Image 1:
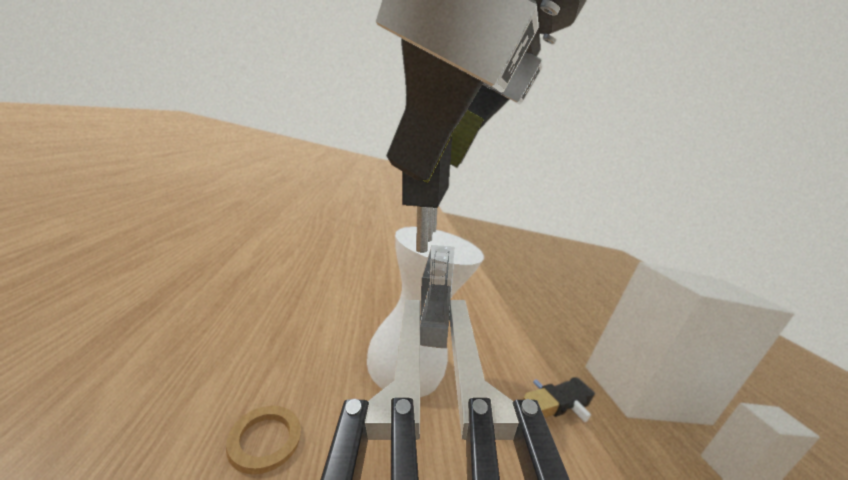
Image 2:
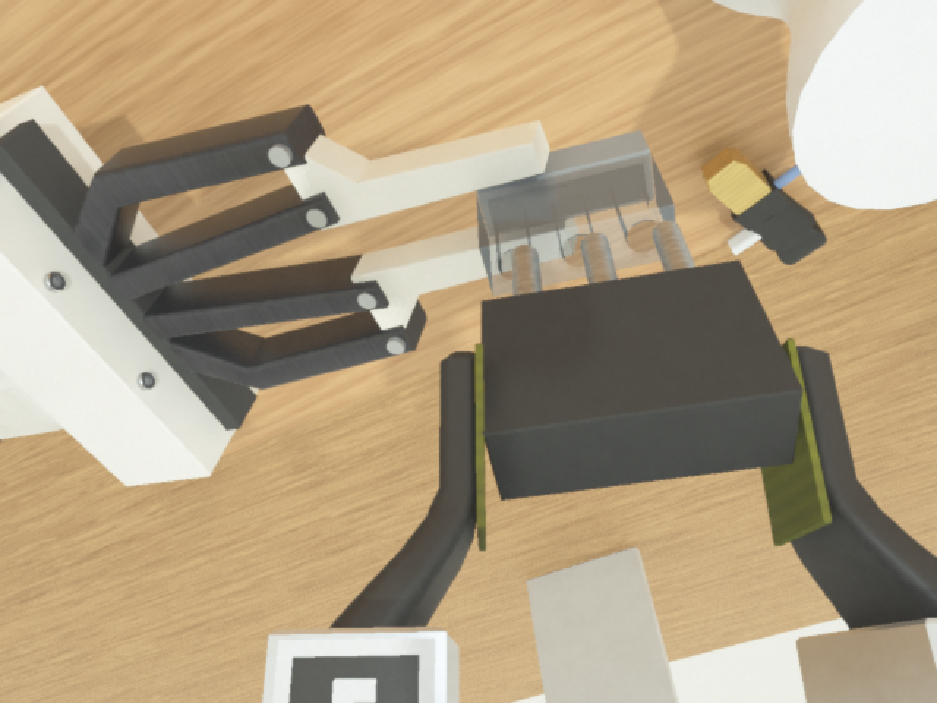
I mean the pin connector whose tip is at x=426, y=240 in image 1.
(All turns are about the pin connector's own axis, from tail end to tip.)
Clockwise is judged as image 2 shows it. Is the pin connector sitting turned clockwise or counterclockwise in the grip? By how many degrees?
10° counterclockwise
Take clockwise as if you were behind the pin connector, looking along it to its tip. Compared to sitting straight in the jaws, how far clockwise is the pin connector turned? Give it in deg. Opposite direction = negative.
-10
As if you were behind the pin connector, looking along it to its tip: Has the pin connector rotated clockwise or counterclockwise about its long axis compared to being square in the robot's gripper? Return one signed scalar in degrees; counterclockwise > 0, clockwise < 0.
+10
